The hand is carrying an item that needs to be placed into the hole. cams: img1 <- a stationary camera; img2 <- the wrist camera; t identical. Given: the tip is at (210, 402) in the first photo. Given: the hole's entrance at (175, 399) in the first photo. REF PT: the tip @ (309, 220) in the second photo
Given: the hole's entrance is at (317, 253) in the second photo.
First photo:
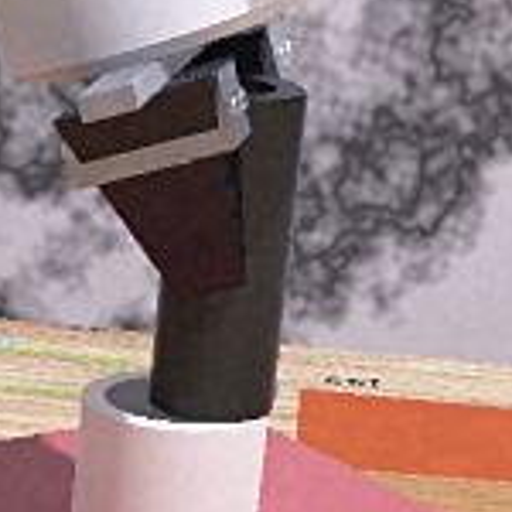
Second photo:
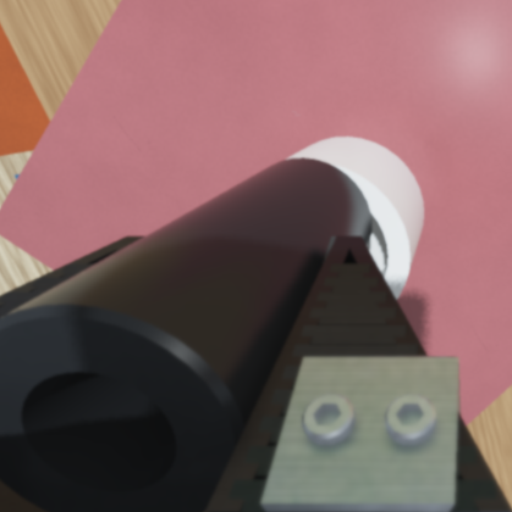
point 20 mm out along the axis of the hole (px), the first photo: (183, 320)
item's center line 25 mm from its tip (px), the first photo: (220, 302)
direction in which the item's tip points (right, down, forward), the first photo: [-0.03, 0.91, 0.42]
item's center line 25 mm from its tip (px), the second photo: (272, 258)
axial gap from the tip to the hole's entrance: 0 mm
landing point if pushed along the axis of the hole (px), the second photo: (309, 220)
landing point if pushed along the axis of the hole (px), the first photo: (210, 403)

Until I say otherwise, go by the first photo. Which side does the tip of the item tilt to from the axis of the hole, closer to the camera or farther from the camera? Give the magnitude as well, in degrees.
0 deg

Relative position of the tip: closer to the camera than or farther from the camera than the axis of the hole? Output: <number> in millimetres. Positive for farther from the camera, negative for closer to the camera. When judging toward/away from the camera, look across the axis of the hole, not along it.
0
